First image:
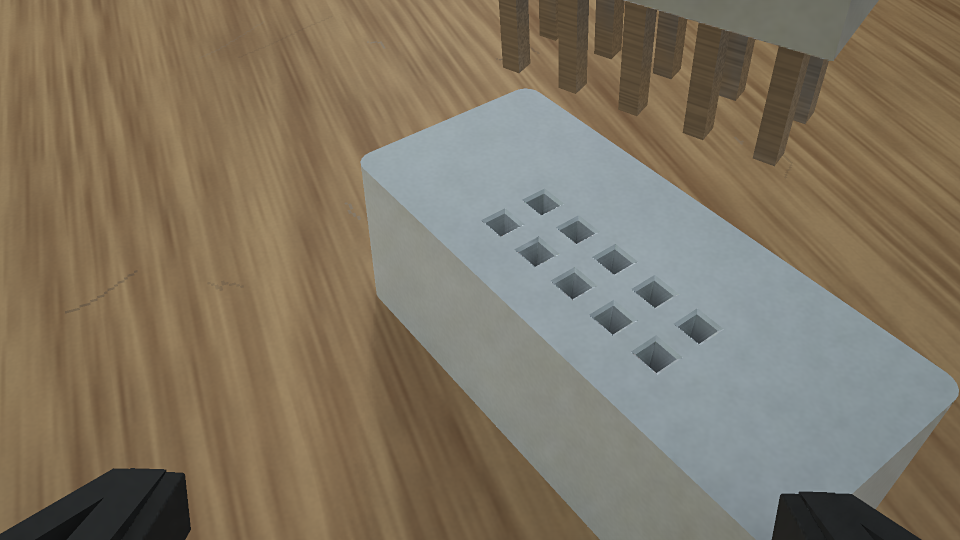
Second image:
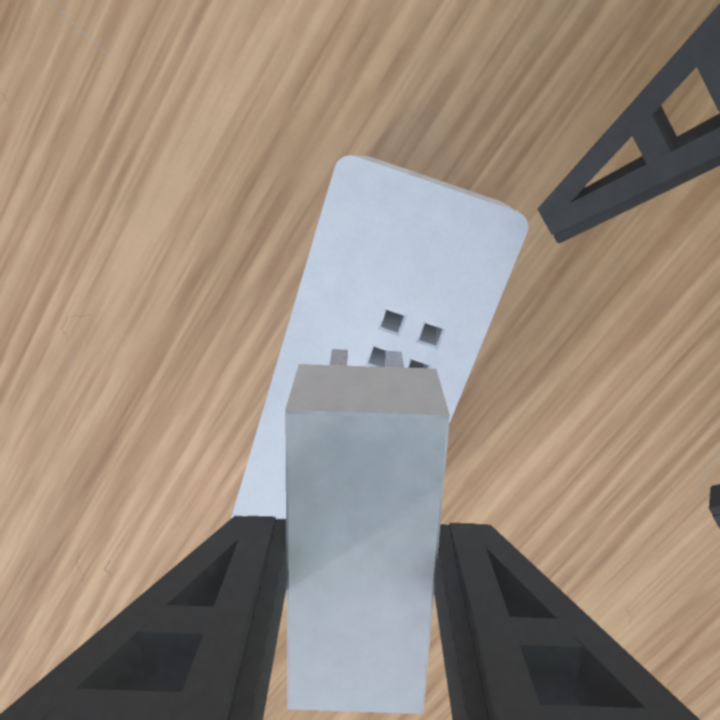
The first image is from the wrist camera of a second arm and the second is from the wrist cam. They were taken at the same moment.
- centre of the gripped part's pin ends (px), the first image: [650, 88]
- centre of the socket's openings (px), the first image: [594, 271]
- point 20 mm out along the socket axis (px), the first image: [612, 158]
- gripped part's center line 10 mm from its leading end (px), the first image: [658, 10]
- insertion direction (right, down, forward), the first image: [-0.01, 0.70, 0.71]
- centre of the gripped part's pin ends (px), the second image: [362, 453]
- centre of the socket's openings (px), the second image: [385, 399]
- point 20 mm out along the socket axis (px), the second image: [377, 441]
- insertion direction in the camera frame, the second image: [0.11, -0.30, 0.95]
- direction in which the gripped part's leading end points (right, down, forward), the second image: [0.01, -0.34, 0.94]
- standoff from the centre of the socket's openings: 30.2 mm
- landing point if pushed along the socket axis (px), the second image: [378, 387]
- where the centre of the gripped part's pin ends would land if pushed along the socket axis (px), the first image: [616, 272]
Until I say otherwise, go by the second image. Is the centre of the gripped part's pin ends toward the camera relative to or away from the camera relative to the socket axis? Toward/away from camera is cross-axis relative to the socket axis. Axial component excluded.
toward
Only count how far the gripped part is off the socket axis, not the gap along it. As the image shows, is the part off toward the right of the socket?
No
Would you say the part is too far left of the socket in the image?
Yes
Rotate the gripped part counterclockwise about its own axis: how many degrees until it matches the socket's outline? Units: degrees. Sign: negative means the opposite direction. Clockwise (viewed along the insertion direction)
-16
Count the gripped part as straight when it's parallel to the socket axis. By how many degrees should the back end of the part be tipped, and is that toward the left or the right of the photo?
6°, toward the left.
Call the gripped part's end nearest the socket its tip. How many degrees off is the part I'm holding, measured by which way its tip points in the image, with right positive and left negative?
-6°
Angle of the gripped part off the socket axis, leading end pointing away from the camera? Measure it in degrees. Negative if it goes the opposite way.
-1
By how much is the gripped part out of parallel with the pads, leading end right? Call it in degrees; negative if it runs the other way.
0
